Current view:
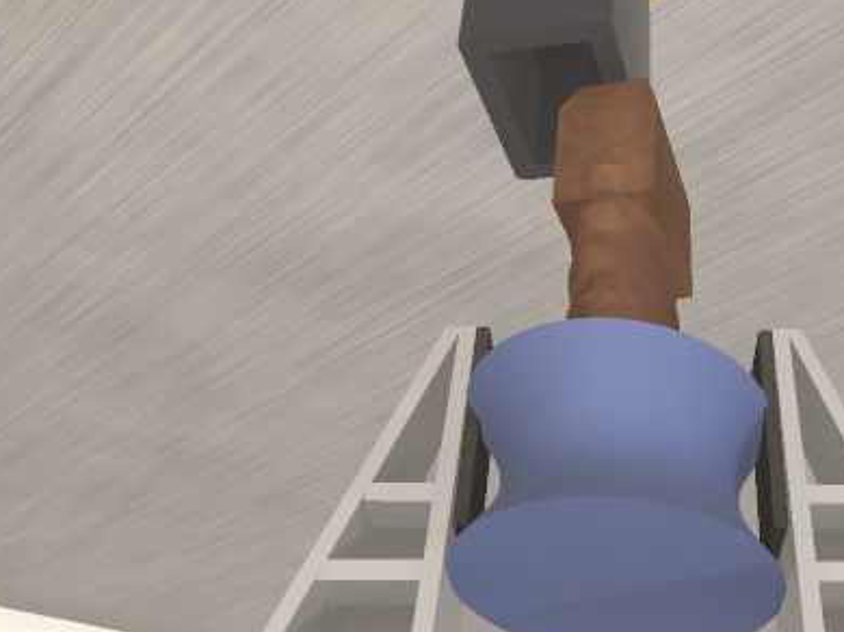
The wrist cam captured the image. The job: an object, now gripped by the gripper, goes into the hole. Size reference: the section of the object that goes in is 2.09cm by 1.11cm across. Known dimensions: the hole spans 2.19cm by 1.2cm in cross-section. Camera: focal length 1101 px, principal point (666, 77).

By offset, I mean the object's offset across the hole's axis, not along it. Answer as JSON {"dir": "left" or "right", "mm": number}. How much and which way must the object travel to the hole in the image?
{"dir": "left", "mm": 8.4}

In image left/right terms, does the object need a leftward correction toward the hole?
Yes

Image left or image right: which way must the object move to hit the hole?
Image left

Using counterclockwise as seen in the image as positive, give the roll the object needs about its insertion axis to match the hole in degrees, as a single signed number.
-3

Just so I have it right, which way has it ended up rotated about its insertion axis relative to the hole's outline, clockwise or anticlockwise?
Anticlockwise

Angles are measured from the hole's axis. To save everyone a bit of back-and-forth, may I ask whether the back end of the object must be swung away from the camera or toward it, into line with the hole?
Away

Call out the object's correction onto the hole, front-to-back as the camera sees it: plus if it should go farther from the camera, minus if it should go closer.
-2.2 mm

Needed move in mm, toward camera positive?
2.2 mm

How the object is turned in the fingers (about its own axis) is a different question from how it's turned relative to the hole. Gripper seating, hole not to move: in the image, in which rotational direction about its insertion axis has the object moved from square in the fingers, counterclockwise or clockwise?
Counterclockwise

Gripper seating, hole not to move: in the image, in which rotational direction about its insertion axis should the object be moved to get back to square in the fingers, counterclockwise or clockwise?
Clockwise
